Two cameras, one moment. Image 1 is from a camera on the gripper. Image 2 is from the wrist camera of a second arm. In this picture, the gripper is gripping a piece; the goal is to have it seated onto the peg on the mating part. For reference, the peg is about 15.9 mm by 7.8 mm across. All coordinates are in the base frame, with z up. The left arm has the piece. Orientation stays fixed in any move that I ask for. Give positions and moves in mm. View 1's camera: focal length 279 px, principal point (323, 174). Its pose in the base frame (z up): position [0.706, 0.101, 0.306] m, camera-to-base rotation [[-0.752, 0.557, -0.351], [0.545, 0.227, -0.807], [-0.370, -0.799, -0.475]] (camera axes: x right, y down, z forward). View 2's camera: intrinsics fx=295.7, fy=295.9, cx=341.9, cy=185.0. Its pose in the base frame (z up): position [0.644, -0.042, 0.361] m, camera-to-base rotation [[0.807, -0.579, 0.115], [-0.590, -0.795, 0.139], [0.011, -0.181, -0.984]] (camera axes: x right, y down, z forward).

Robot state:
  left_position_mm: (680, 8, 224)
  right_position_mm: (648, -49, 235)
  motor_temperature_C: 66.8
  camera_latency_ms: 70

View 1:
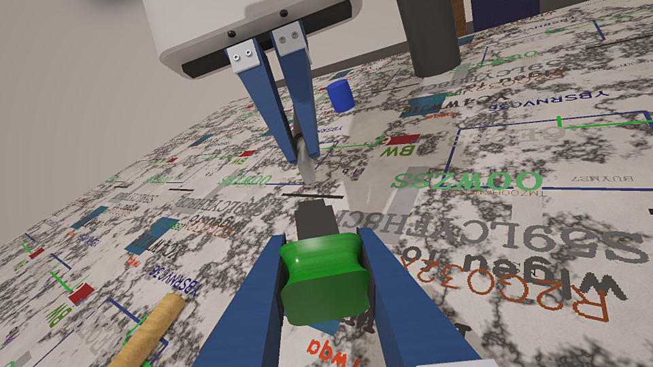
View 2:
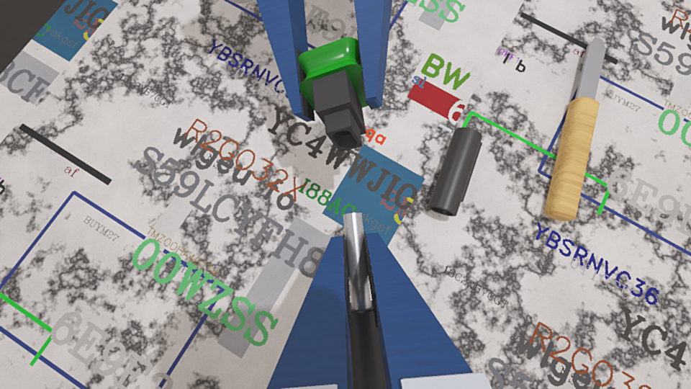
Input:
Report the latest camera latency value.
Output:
70 ms
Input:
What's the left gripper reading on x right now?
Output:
680
